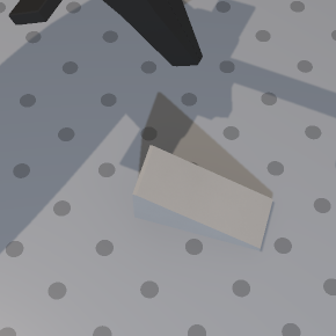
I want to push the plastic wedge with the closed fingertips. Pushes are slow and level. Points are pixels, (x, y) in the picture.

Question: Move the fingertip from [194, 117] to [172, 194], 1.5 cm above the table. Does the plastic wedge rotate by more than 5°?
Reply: Yes.
